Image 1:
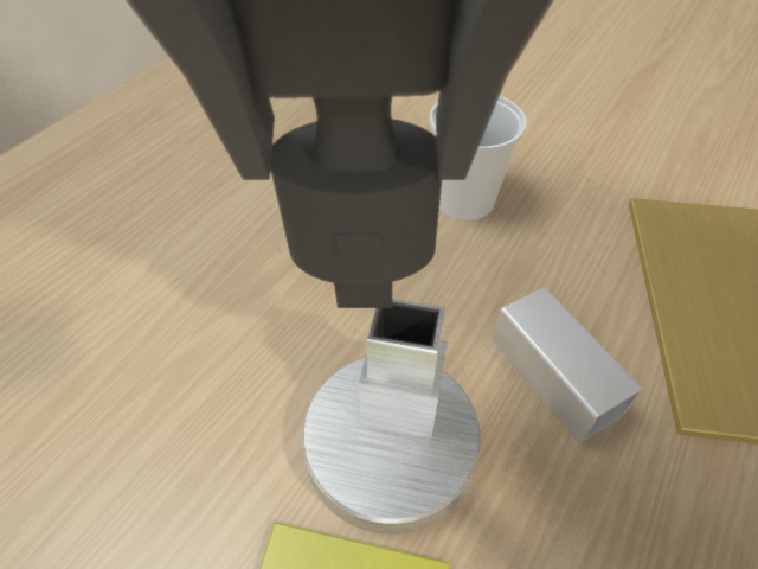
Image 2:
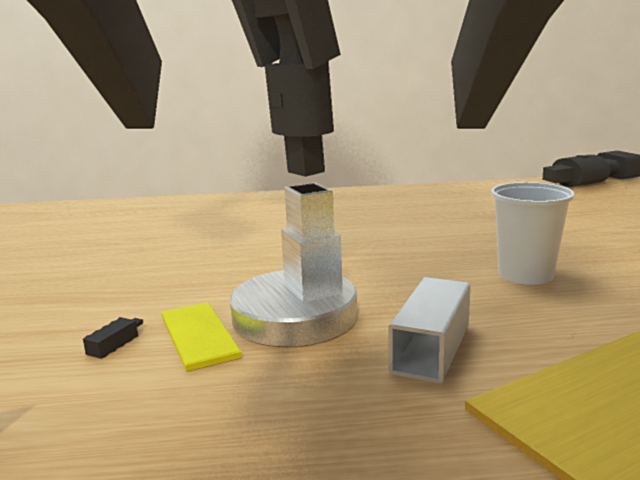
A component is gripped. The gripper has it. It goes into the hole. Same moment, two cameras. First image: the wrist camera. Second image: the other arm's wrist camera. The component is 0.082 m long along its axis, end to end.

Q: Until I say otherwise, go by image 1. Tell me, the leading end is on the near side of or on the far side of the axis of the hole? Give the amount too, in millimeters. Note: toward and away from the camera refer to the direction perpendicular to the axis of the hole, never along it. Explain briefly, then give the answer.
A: Image 1: leading end at [365, 292], hole at [406, 322]
Image 2: leading end at [306, 172], hole at [308, 188]
Let g be the gap along the axis, d the offset away from image 1's camera, and s the offset to the right in image 1
s ≈ -10.6 mm
In image 1 it looks 7.0 mm out along the axis: 0.58 g + 0.82 d + 0.05 s = 7.0
In image 2 it looks 6.8 mm out along the axis: 0.97 g + 0.13 d - 0.2 s = 6.8
Solving: g = 4.0 mm, d = 6.4 mm
Answer: 6.4 mm to the far side
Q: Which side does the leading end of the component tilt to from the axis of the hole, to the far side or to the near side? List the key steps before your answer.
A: If it were straight, the component would be seen about 38° from end-on
It's seen about 36° from end-on
Its top leans 38 - 36 = 2° to the near side, so its leading end points to the far side
Answer: far side
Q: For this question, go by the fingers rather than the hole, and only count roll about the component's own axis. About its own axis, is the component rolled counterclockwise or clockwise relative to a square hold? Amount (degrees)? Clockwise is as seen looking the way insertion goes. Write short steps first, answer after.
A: Across its leading end, its midline runs from [339, 292] to [391, 291]
Square in the fingers, that would run from [339, 292] to [391, 291]
So it's rolled about 0°
Answer: 0°
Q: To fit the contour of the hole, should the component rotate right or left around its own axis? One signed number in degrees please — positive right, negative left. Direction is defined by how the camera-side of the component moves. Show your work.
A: Across its leading end, its midline runs from [339, 292] to [391, 291]
Matched to the hole, that would run from [340, 288] to [390, 296]
So it's rolled about 12° right
Answer: -12
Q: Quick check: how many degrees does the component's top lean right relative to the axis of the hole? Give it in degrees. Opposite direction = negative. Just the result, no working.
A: -1
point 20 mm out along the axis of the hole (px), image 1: [410, 271]
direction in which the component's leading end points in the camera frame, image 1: [0.02, 0.59, 0.80]
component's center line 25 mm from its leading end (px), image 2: [300, 113]
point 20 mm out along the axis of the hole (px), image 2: [305, 139]
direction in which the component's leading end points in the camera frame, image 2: [0.08, 0.94, 0.33]
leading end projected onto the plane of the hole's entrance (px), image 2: [306, 181]
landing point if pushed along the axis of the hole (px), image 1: [365, 301]
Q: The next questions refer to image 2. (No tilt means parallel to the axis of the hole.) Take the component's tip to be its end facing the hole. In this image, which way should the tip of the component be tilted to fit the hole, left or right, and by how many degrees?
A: Left, 3 degrees
